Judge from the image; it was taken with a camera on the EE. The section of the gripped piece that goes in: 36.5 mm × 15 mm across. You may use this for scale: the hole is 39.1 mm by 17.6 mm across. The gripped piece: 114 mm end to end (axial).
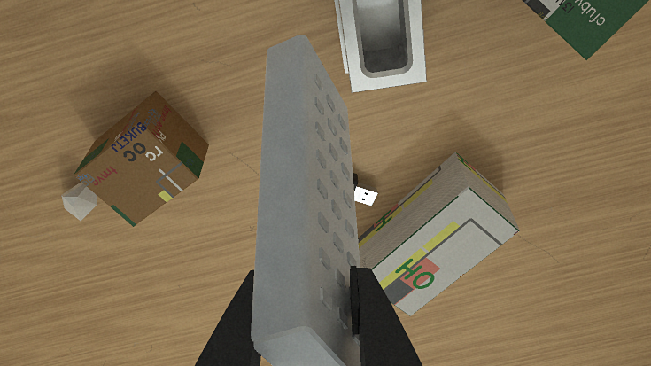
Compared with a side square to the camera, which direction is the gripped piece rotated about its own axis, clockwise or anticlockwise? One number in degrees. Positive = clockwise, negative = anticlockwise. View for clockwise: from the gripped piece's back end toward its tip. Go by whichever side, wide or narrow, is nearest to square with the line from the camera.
-26

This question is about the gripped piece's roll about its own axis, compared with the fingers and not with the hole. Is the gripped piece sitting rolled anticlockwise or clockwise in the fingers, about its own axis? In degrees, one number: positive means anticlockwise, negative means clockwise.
25

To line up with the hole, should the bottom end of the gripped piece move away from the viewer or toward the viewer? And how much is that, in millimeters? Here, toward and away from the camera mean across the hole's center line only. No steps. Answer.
toward, 6.2 mm

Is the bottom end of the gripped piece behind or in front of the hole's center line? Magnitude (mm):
behind, 6.2 mm

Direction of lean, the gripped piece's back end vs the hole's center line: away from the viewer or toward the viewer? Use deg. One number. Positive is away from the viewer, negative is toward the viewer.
14

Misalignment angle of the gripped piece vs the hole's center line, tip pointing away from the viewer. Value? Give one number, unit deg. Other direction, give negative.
-14

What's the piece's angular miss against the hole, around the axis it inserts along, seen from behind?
17 degrees counterclockwise

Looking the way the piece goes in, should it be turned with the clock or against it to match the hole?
With it
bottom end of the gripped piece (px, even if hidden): (308, 81)
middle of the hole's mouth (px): (382, 24)
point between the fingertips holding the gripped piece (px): (311, 279)
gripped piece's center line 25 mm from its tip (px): (309, 127)
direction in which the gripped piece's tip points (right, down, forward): [-0.04, -0.75, 0.67]
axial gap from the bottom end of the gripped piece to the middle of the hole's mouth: 33.4 mm
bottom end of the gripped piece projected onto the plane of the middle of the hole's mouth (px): (309, 48)
